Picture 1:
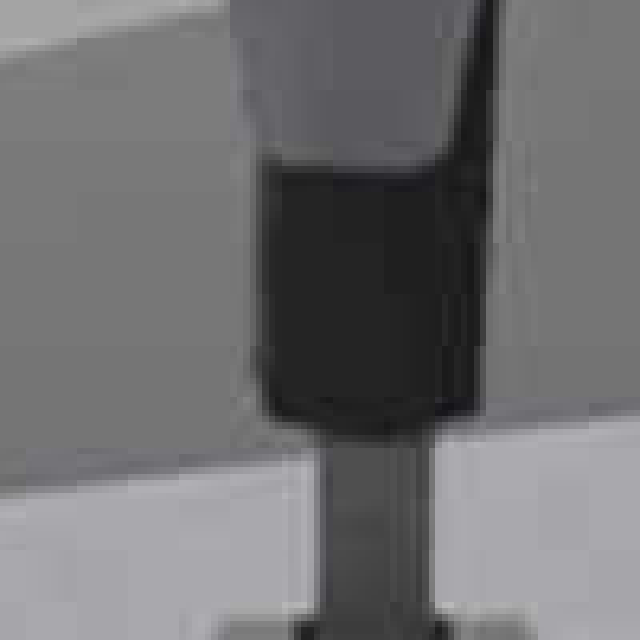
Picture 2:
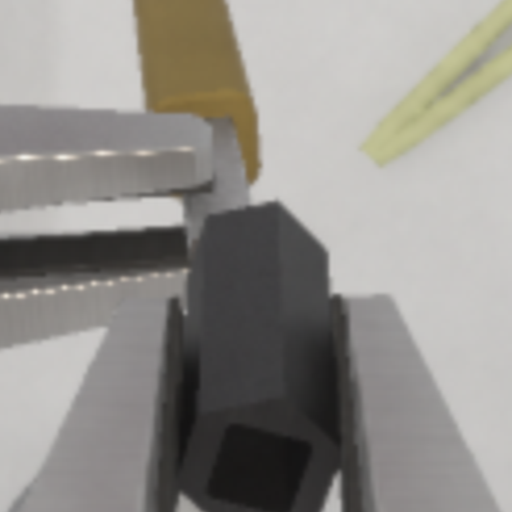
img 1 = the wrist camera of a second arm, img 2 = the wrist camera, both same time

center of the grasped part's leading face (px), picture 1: (364, 397)
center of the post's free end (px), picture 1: (374, 429)
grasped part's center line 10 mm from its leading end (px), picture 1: (370, 220)
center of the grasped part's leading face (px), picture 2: (256, 262)
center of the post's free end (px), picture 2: (227, 266)
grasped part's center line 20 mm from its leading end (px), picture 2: (257, 368)
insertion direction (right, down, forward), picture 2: [-0.10, -0.46, 0.88]
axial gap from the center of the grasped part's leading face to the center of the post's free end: 1 mm
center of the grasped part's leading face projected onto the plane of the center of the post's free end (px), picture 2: (255, 258)
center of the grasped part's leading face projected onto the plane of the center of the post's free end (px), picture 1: (364, 415)

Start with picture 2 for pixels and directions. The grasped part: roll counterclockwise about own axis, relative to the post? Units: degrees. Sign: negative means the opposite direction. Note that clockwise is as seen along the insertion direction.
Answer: -20.8

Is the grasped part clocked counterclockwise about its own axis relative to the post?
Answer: no

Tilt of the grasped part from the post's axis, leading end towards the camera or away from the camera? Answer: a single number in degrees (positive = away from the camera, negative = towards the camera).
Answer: -1.3

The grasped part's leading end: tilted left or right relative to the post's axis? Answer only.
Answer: right

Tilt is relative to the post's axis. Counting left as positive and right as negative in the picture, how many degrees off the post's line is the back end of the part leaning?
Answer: 5.1°

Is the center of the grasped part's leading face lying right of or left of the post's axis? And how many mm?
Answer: 3 mm right

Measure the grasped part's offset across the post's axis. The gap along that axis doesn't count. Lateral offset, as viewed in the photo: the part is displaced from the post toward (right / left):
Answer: Right

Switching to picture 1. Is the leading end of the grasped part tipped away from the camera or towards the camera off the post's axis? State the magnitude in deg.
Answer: 5.0° away

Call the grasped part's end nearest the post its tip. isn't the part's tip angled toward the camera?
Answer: no
